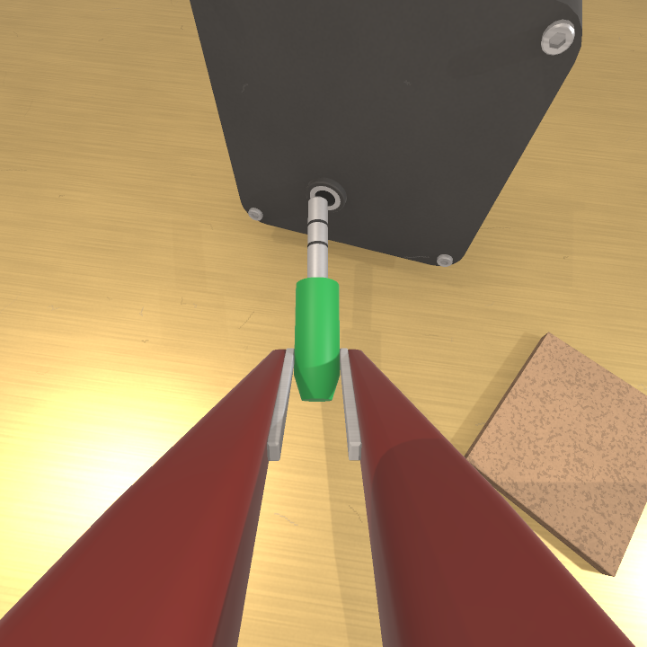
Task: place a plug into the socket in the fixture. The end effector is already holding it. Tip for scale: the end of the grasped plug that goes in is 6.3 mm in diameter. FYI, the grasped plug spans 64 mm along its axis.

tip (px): (318, 200)
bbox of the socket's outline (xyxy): [314, 190, 335, 206]
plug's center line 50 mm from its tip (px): (317, 350)
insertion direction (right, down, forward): [0.28, -0.86, 0.42]
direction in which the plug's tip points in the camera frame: [0.00, -0.95, 0.30]
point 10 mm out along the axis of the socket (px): (316, 221)
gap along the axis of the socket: 2.7 mm
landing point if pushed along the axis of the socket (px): (320, 194)
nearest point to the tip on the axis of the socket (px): (322, 204)

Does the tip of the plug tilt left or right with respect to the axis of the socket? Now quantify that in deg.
left, 18 degrees

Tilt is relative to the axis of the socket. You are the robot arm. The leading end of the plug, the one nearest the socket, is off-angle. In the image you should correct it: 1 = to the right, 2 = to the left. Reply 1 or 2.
1

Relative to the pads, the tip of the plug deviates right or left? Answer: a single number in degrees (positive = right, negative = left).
0

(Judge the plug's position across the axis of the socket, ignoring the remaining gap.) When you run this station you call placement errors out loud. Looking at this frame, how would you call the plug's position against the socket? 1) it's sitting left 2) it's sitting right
1

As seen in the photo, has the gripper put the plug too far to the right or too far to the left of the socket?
It has put it too far to the left.

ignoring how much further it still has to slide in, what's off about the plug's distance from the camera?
it's too close

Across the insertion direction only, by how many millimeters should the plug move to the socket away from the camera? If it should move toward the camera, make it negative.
+0.9 mm

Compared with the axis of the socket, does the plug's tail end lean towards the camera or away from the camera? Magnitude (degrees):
away, 4 degrees

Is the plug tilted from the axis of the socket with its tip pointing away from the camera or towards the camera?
towards
